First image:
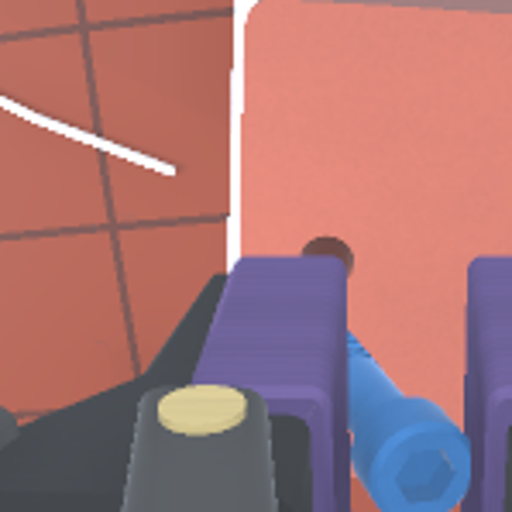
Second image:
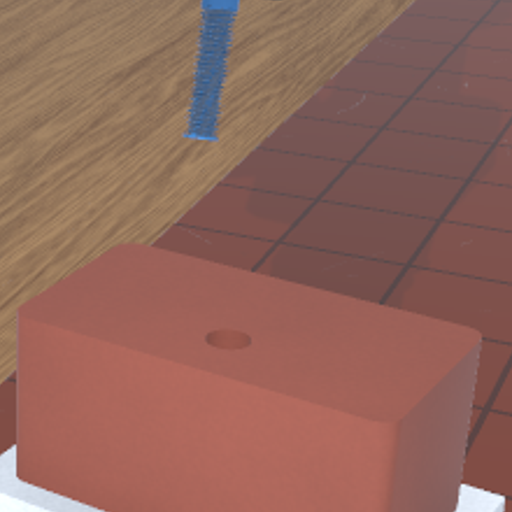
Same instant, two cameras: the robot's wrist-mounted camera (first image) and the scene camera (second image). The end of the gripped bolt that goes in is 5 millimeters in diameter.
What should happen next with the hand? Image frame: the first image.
Swing the gripped bolt's rear end 18° to the left and 6° away from the viewer, pivoting on its tip. Shift the gripped bolt 1.7 mm to the right and 5.4 mm away from the viewer. Then guide it straight in.
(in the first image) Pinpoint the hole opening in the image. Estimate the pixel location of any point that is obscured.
x=326, y=262
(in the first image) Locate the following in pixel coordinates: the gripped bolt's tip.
x=300, y=314
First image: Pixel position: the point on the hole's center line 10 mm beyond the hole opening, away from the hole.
x=321, y=294
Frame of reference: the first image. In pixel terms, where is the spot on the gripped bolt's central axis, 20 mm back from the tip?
x=365, y=398
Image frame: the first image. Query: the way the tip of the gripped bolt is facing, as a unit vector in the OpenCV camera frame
[-0.32, -0.35, 0.88]
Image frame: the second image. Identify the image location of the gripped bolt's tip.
x=200, y=138
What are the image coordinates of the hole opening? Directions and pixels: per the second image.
x=228, y=339
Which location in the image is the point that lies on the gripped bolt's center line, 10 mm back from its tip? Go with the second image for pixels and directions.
x=211, y=63
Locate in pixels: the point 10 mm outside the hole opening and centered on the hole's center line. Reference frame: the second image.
x=233, y=274
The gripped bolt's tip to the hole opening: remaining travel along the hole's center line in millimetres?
28.7 mm
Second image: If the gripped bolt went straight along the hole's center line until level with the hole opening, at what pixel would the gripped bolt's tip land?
x=189, y=332
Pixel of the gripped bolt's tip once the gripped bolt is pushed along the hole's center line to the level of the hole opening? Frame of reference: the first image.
x=319, y=216
